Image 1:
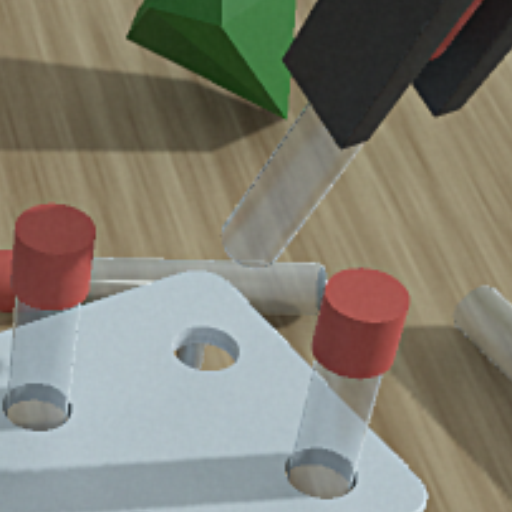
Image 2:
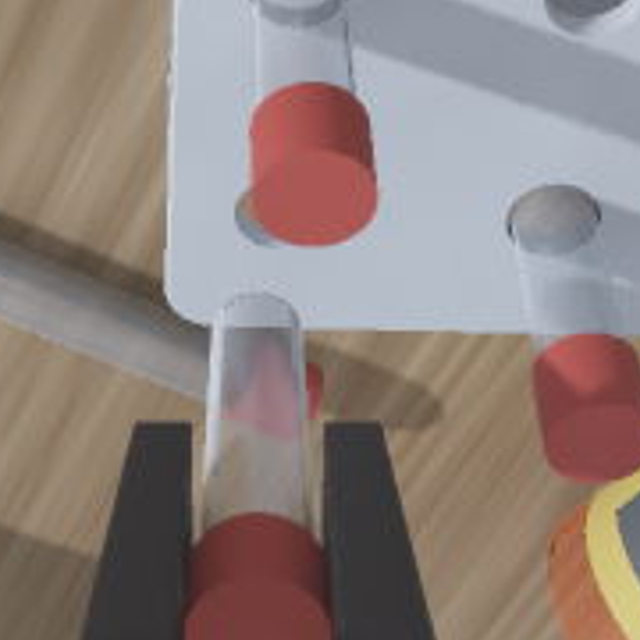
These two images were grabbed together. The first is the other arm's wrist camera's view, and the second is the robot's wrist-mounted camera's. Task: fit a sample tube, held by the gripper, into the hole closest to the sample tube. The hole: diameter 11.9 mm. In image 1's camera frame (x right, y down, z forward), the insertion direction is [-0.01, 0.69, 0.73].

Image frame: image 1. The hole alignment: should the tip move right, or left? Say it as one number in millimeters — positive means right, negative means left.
-3.8

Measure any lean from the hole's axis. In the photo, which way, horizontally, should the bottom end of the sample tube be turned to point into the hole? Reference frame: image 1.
Right

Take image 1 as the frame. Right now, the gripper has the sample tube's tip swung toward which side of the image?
Left

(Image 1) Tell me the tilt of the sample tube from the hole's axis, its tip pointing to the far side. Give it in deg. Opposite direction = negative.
15
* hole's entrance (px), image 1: (205, 348)
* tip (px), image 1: (248, 243)
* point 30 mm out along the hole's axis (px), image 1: (231, 211)
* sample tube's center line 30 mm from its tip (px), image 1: (325, 138)
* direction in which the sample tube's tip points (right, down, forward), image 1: [-0.21, 0.41, 0.89]
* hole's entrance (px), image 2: (281, 213)
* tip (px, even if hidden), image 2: (257, 332)
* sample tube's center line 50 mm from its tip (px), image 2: (257, 539)
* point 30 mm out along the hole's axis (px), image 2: (290, 386)
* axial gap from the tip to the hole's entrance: 23.1 mm
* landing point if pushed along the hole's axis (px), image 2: (253, 202)
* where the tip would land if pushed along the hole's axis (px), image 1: (228, 348)
